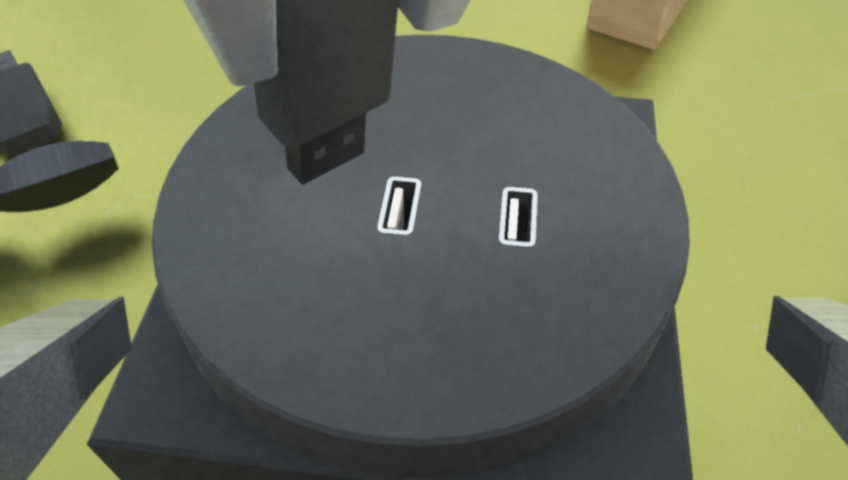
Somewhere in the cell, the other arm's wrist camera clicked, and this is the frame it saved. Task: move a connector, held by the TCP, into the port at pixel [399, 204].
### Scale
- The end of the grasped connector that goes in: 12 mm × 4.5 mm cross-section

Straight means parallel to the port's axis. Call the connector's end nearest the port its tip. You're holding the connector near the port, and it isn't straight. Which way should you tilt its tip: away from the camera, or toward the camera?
toward

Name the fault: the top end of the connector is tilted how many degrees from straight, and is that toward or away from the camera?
5 degrees toward the camera

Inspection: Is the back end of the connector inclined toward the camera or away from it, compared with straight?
The back end is inclined 5° toward the camera.

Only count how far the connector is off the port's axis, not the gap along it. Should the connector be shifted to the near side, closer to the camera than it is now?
No

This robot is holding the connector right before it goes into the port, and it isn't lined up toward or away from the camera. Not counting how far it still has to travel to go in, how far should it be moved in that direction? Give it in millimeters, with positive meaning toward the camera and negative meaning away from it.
-6.8 mm

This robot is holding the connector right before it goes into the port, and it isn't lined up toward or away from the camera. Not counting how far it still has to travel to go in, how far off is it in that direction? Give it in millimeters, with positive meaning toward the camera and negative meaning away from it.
+6.8 mm

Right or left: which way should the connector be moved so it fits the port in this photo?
right

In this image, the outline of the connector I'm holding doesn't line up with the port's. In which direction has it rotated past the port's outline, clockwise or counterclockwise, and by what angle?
Clockwise, 43°.

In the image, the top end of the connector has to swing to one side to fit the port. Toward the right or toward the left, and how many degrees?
Toward the left, 6°

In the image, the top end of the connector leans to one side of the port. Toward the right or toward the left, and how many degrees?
Toward the right, 6°
